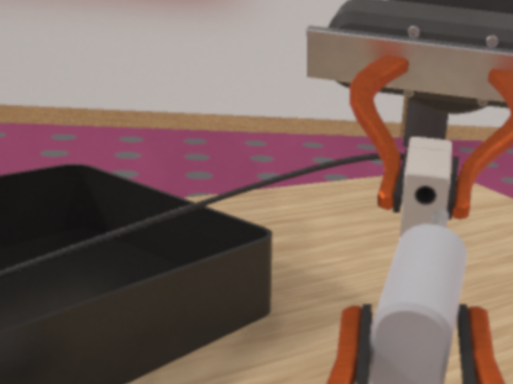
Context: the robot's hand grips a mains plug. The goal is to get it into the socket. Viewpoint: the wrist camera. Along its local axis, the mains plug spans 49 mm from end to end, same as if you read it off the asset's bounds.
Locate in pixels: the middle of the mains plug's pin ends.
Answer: (436, 242)
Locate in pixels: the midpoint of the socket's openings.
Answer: (422, 223)
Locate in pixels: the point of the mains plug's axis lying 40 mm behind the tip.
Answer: (414, 335)
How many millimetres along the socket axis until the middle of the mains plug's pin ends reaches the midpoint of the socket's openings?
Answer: 9.0 mm
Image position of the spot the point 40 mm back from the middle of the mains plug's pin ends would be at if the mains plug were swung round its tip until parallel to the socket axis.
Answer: (431, 336)
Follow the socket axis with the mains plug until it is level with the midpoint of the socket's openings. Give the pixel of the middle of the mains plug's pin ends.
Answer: (438, 225)
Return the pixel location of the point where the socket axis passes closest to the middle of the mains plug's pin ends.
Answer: (420, 240)
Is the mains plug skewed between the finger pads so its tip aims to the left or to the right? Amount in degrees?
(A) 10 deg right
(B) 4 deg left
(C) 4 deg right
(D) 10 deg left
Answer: A
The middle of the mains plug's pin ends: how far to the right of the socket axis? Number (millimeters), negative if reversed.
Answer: +4.6
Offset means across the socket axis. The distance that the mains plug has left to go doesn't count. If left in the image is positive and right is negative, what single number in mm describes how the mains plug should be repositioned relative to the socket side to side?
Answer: +4.6 mm
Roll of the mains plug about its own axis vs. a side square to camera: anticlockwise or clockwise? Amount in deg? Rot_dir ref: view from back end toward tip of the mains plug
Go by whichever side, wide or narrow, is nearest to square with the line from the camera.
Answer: anticlockwise, 4 deg
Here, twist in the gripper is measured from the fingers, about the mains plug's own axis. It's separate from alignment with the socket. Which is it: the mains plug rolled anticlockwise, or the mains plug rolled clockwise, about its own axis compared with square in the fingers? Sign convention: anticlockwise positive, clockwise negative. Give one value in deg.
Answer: -5
